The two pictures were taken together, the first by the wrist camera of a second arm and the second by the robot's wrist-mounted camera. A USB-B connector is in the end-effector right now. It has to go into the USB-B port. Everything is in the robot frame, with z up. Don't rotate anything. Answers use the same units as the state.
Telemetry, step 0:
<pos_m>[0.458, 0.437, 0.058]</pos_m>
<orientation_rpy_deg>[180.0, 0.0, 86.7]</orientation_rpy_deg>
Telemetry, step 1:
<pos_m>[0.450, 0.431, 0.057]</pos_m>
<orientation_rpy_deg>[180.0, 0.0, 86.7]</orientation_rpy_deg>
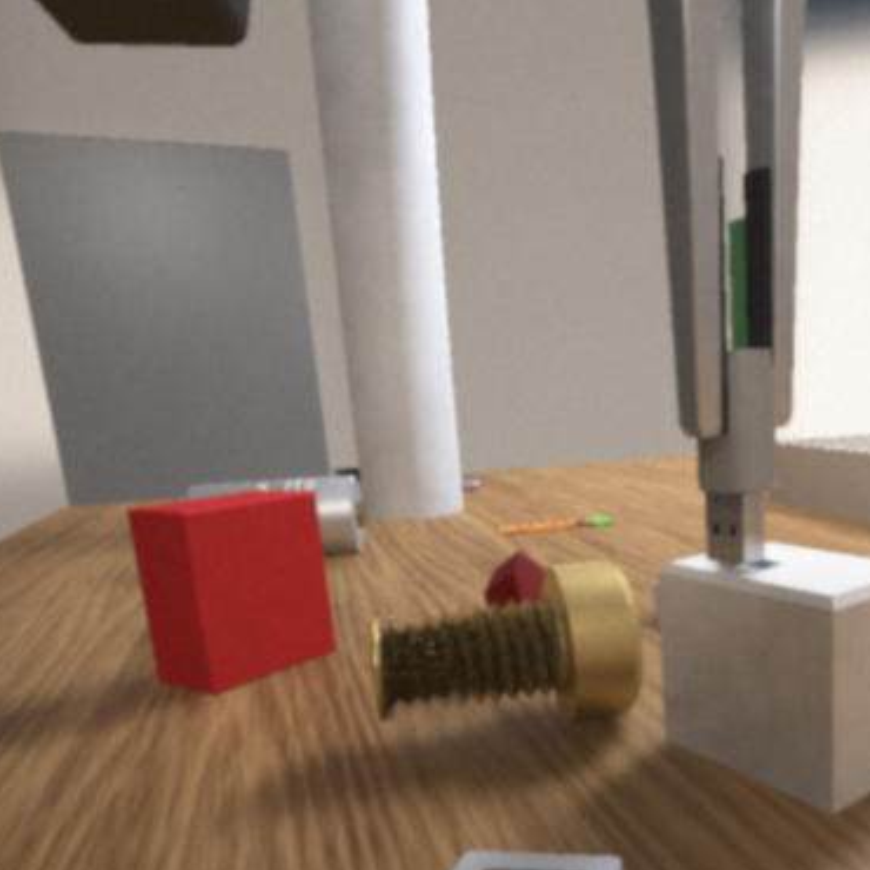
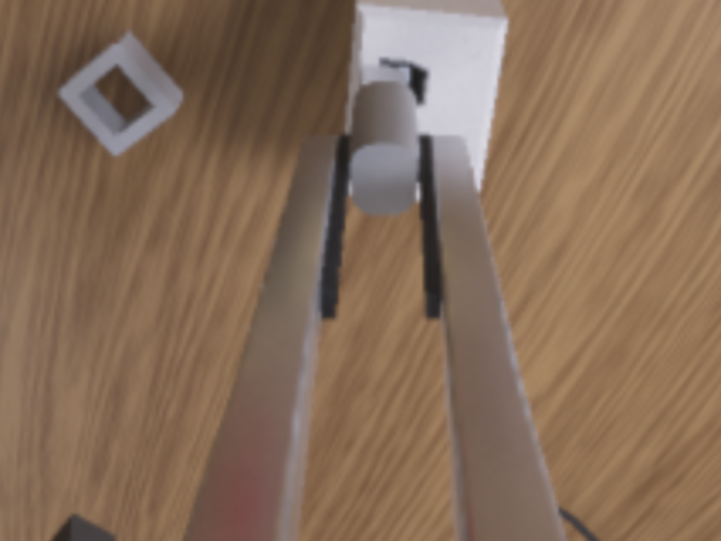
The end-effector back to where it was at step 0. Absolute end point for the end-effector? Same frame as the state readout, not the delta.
[0.458, 0.437, 0.058]
